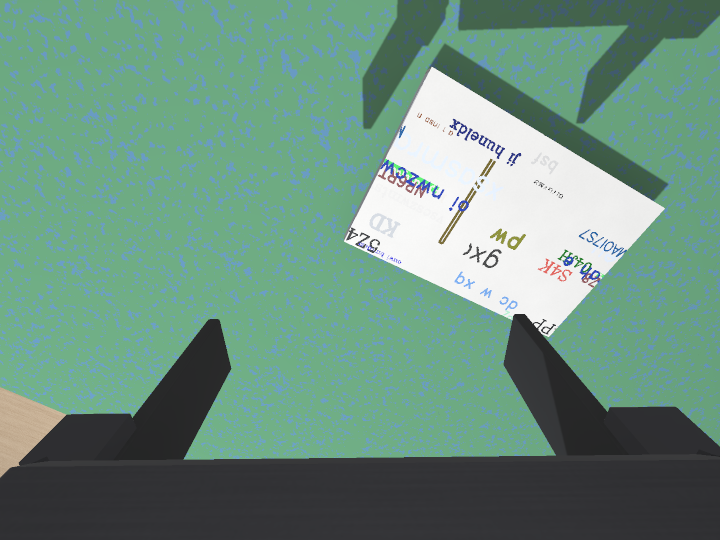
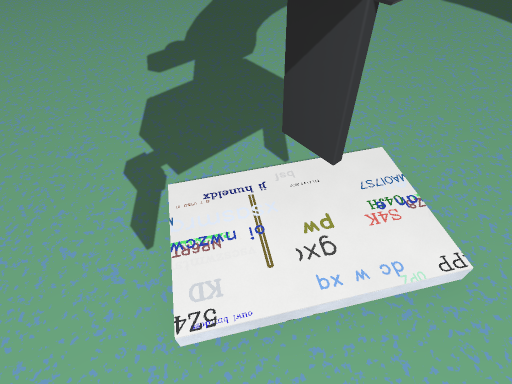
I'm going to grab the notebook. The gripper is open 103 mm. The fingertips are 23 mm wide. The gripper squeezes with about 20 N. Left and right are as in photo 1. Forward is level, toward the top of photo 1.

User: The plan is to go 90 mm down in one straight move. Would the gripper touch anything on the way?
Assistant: Yes.
